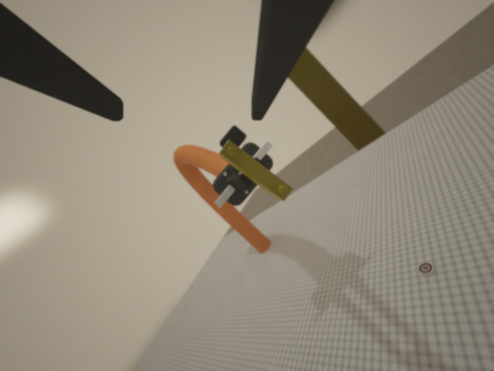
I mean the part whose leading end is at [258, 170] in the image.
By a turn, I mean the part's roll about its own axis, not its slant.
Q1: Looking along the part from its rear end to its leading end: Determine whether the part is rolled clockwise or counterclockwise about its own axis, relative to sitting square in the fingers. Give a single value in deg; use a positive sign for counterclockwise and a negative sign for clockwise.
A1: -4
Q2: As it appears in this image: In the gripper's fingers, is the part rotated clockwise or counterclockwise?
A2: Counterclockwise
